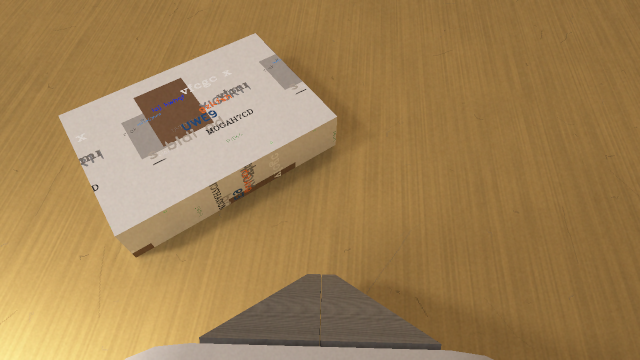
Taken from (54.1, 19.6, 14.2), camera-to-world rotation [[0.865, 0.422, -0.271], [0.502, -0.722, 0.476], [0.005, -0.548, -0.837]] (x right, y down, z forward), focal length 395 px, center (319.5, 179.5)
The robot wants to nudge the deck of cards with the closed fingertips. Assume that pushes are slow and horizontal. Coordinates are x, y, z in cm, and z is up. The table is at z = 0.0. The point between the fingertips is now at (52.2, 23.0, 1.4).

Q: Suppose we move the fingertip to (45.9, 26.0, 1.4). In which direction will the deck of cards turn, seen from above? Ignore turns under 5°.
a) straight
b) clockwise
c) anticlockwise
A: a

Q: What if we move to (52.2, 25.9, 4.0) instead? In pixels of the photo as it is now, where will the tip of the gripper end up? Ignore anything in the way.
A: (369, 185)

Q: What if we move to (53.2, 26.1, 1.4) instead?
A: (389, 234)
